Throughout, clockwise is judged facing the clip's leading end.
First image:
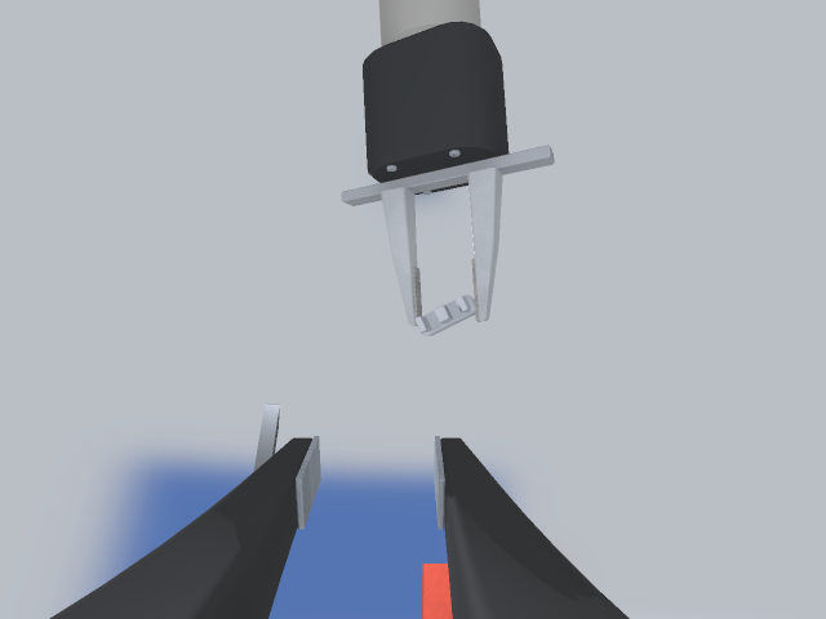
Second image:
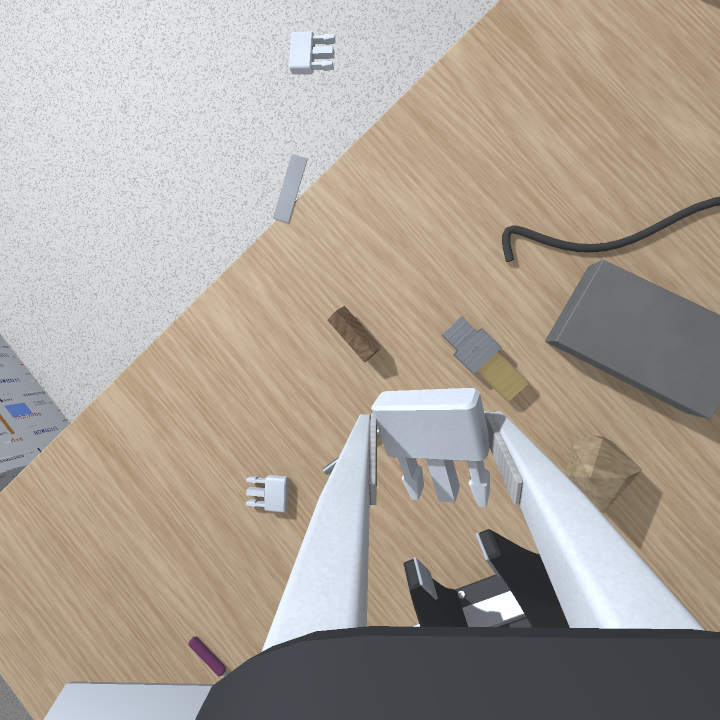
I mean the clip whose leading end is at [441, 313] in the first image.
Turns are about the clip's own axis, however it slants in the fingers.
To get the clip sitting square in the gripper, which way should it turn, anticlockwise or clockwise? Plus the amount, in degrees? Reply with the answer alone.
Clockwise, 22°
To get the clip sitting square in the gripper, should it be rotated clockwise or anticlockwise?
Clockwise
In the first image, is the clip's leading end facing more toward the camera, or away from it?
Toward
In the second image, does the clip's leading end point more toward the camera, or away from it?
Away
